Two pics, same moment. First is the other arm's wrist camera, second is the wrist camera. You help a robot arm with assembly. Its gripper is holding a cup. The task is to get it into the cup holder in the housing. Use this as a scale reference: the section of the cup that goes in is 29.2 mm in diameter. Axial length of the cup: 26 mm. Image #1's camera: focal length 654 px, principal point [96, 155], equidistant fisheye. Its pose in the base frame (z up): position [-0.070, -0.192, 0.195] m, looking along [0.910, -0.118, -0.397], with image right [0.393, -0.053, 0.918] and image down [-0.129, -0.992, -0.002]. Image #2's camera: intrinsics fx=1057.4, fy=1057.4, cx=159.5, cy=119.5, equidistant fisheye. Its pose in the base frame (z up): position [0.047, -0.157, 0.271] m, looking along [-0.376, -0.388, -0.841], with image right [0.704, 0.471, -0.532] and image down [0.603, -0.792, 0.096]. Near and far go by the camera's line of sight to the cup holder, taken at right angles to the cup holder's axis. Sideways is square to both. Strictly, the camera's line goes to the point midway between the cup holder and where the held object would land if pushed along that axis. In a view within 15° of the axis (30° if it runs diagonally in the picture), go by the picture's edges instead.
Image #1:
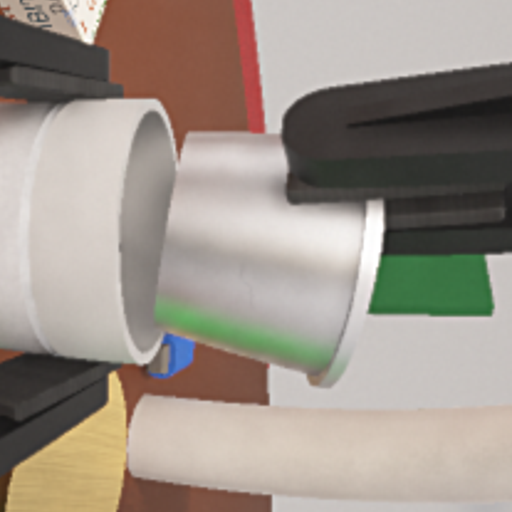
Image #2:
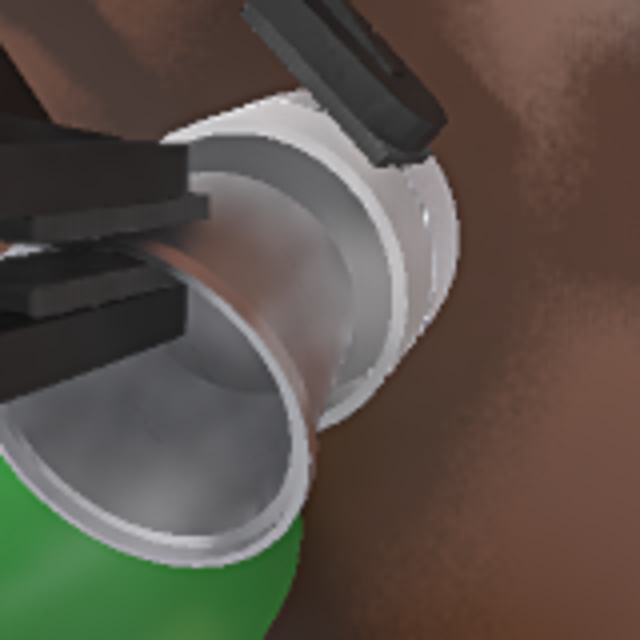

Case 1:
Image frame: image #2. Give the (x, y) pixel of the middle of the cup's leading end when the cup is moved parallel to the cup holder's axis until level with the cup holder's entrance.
[245, 282]
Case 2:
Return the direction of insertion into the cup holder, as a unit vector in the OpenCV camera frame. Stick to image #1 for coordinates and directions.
[-0.95, 0.00, 0.32]
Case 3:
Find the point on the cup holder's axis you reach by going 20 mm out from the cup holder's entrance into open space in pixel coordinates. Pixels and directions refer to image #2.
[163, 341]
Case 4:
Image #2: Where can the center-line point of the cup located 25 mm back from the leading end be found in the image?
[126, 410]
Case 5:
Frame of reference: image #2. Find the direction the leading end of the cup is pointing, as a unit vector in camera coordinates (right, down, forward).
[0.47, -0.34, 0.81]
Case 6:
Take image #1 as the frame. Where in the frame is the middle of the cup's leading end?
[173, 230]
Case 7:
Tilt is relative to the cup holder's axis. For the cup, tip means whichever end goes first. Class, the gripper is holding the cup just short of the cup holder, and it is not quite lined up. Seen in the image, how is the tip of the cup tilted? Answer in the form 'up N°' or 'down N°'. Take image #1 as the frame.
up 8°
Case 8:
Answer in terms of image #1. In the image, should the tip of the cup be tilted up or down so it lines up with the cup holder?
down
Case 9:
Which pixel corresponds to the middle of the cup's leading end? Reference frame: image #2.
[234, 290]
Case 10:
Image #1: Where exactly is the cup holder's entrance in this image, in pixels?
[154, 231]
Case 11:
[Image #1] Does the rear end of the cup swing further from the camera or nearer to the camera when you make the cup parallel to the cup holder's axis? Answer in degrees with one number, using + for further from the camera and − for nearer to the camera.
-8
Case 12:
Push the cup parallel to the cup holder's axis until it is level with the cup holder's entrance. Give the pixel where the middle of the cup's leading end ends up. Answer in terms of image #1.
[154, 230]
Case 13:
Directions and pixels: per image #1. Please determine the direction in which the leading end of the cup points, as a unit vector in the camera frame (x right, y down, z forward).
[-0.97, -0.15, 0.20]
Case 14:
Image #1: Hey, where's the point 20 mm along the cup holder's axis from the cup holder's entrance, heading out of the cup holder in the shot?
[290, 234]
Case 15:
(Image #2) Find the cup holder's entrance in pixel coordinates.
[244, 284]
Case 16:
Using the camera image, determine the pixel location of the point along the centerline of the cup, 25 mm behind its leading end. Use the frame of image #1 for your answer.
[340, 257]
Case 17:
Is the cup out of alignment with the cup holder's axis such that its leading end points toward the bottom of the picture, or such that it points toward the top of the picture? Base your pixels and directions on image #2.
up
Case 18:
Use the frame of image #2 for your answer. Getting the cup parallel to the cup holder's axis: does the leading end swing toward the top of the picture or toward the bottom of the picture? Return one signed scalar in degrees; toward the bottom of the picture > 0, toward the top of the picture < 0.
+8
